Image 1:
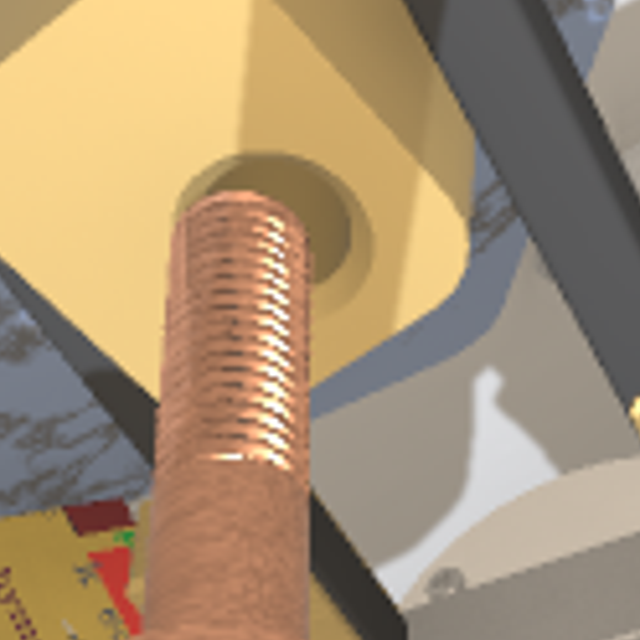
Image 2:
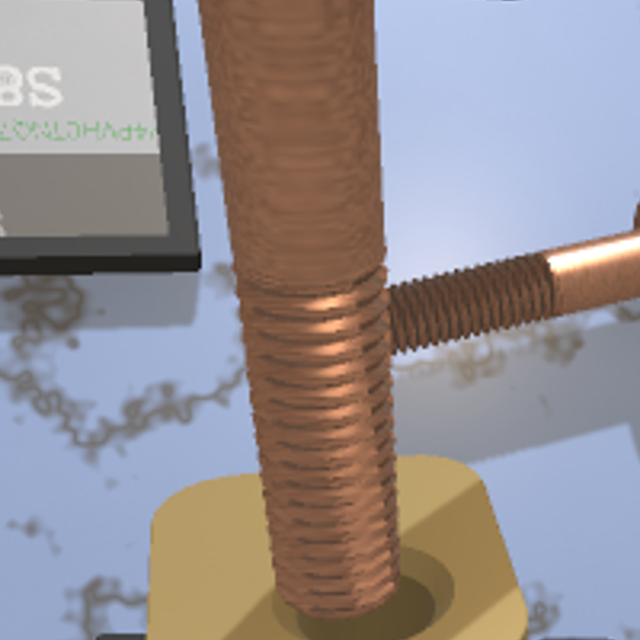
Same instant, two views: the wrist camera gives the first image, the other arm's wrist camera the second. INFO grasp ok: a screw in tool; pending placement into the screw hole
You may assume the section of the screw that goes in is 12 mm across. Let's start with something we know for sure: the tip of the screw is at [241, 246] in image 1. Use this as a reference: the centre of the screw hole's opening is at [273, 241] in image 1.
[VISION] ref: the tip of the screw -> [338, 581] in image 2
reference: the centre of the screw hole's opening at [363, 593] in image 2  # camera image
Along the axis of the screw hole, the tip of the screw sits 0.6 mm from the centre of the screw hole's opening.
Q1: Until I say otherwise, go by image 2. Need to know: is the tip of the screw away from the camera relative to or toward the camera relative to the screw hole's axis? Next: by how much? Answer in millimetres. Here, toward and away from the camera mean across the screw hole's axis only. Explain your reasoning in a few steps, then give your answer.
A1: Image 2: tip at [338, 581], screw hole at [363, 593]
Image 1: tip at [241, 246], screw hole at [273, 241]
Let g be the gap along the axis, d the offset away from image 2's camera, and s the offset to the right in image 2
s ≈ -2.1 mm
In image 2 it looks 1.4 mm out along the axis: 0.82 g + 0.58 d + 0.01 s = 1.4
In image 1 it looks 0.9 mm out along the axis: 0.56 g - 0.53 d - 0.64 s = 0.9
Solving: g = 0.7 mm, d = 1.5 mm
Answer: Away, 1.5 mm
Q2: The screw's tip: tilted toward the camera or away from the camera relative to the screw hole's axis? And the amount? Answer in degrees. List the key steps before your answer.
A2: Tip at [338, 581]
30 mm back along its center line: [312, 283]
If it were straight, that would be at [294, 271]
The difference has a component of 12.2 px toward the camera
At about 4.95 px/mm, that's 12.2 / 4.95 = 2.5 mm
Its tail end leans asin(2.5 / 30) = 5° that way, so its tip points away from the camera
Answer: Away, 5 degrees
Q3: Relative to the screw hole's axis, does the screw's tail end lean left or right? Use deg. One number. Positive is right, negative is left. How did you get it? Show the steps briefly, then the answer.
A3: Tip at [338, 581]
30 mm back along its center line: [312, 283]
If it were straight, that would be at [294, 271]
The difference has a component of 16.0 px right
At about 12.88 px/mm, that's 16.0 / 12.88 = 1.2 mm
Its tail end leans asin(1.2 / 30) = 2° that way, so its tip points left
Answer: +2
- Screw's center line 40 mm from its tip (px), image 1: [227, 580]
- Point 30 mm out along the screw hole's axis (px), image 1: [232, 467]
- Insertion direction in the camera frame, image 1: [0.03, -0.73, 0.68]
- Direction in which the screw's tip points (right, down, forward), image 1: [-0.06, -0.76, 0.65]
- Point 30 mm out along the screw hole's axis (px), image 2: [323, 284]
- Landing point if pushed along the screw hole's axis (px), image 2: [339, 587]
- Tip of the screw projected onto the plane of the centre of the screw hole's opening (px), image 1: [242, 242]
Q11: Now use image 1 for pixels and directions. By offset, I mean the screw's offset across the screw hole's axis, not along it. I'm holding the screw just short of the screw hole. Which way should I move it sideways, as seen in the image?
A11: Right.
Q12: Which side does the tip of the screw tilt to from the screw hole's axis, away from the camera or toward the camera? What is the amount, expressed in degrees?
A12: Toward, 1 degree
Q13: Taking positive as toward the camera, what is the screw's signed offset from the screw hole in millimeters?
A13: -0.7 mm
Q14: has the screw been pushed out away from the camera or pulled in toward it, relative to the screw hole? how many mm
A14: pushed out away from the camera, 0.7 mm
